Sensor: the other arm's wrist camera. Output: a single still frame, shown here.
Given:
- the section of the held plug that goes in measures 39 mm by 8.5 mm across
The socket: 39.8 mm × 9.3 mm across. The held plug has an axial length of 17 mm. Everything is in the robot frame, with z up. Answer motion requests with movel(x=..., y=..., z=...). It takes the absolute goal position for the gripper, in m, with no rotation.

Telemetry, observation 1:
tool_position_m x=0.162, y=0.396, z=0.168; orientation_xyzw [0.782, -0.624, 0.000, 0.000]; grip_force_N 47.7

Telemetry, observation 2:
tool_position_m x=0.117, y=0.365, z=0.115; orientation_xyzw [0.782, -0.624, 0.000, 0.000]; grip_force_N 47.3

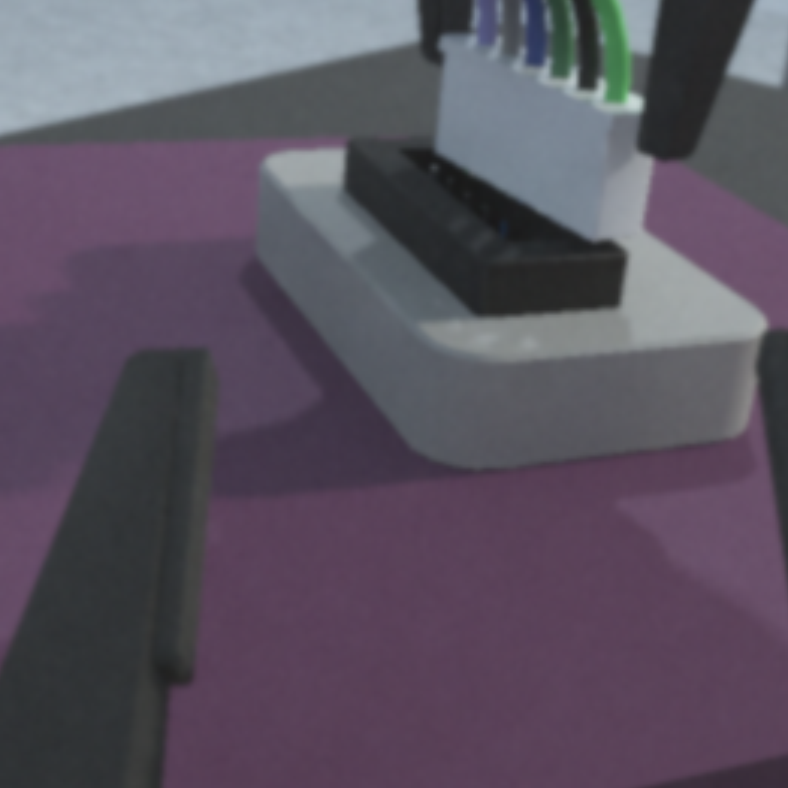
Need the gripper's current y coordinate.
0.365 m
